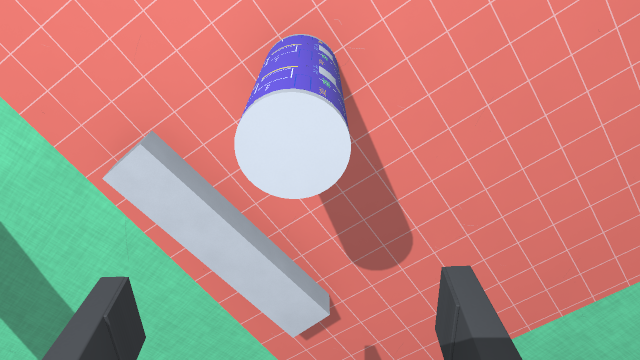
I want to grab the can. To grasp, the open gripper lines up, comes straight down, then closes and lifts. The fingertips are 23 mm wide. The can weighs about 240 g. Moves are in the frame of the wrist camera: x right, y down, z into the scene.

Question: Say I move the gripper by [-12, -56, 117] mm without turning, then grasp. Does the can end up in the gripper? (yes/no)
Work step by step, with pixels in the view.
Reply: Open fingertips: [200, 144] and [360, 139]
Their height above the table: 97 mm
Way in: clear.
The fingers overlap it by 37 mm from their tips.
Width at the pads: 54 mm
Once gripped, the pads press on it head-on.
Weight: about 240 g
Center of mass: [298, 102], 13 mm horizontally from the middle of where it's gripped
The pads can hold that.
Answer: yes

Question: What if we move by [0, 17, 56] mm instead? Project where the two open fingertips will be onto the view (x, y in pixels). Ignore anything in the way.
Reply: [192, 312] and [402, 306]

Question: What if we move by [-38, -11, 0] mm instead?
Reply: [5, 268] and [304, 258]

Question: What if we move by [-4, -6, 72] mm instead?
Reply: [193, 249] and [387, 243]

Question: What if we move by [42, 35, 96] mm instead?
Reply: [298, 324] and [472, 319]
